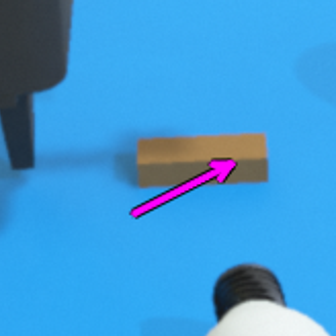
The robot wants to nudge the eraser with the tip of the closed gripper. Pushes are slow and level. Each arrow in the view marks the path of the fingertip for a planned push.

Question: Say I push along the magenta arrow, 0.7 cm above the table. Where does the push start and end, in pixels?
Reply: From (134, 213) to (231, 164)

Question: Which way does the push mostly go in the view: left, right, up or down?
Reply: right

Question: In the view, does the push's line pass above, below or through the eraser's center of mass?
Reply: Below it

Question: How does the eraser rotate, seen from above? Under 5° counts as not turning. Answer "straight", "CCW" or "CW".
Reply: CCW
